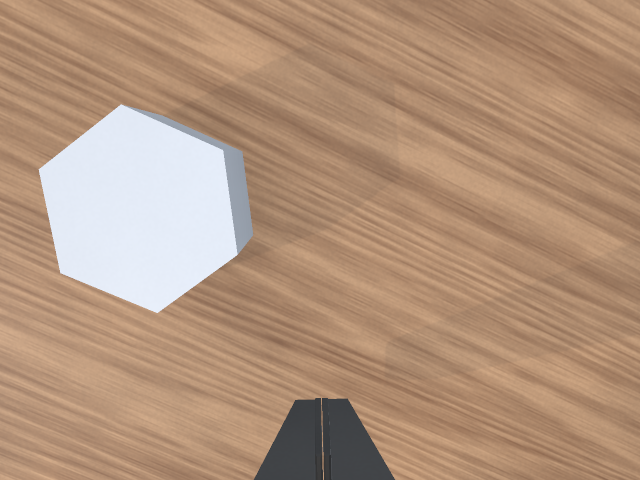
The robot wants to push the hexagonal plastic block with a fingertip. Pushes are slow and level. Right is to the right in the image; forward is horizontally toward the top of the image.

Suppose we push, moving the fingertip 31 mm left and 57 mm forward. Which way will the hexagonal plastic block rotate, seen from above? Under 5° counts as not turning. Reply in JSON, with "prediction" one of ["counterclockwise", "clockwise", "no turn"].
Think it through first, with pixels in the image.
The push goes from (321, 417) to (175, 173).
In the image, it goes mostly up.
The center of mass is at (159, 206).
The push's line passes right of the center of mass.
Pushing up, right of the center of mass, turns it counterclockwise.
Answer: {"prediction": "counterclockwise"}
